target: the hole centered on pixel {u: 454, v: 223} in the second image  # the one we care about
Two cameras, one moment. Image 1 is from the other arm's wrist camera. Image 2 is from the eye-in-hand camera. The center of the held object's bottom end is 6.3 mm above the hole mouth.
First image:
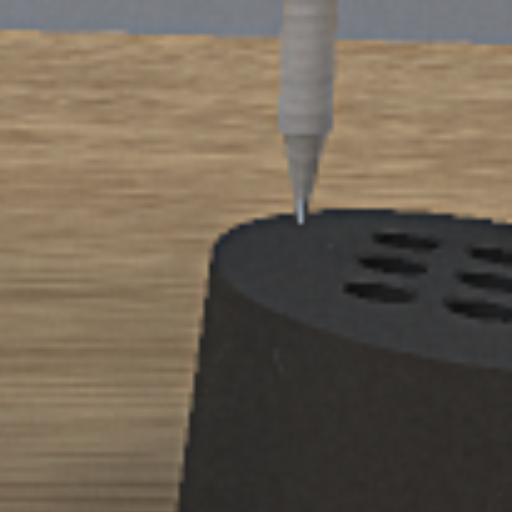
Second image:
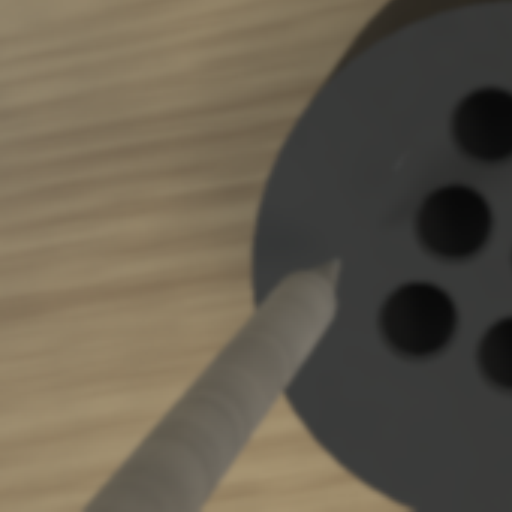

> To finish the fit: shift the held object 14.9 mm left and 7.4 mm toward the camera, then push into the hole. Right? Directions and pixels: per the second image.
No. That move goes the wrong way. Swing the held object's tail end 7 degrees right and 3 degrees away from the camera, pivoting on its leading end. Shift the held object 14.9 mm right and 7.4 mm toward the camera. Then push it straight in.
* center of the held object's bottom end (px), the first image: (301, 224)
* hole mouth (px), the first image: (393, 262)
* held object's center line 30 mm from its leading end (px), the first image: (308, 36)
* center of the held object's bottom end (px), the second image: (337, 261)
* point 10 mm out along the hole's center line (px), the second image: (449, 253)
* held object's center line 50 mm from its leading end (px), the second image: (194, 444)
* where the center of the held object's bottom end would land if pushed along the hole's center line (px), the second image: (345, 242)
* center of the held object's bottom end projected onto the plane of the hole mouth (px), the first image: (295, 261)
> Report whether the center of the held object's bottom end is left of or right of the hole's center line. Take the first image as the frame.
left
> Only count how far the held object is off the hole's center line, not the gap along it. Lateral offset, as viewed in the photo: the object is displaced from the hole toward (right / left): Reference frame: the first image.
Left
